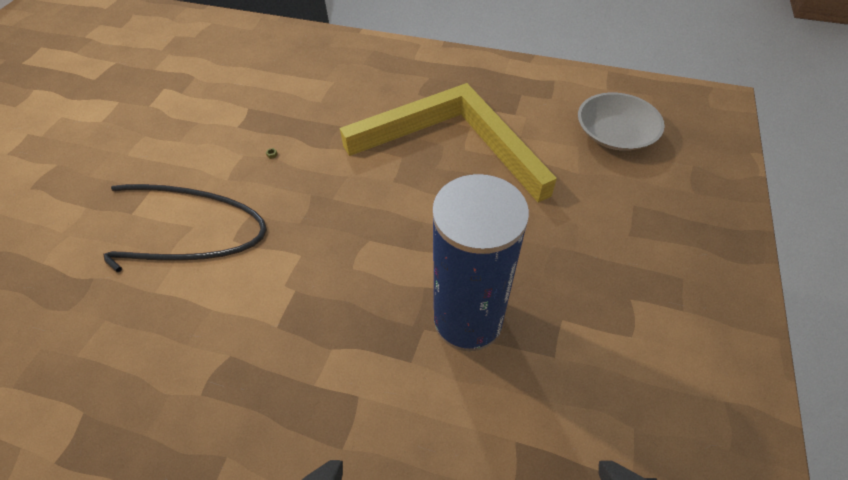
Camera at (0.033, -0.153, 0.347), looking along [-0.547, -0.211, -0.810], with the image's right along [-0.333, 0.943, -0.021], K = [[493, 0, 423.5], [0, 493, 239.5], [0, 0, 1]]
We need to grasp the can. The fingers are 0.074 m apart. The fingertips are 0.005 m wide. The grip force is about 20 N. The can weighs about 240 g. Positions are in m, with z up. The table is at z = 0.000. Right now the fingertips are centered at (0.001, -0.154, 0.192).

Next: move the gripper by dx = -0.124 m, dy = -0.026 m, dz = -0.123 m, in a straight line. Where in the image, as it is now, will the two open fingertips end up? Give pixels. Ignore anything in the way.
(417, 296) and (533, 296)

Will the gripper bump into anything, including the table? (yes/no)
no
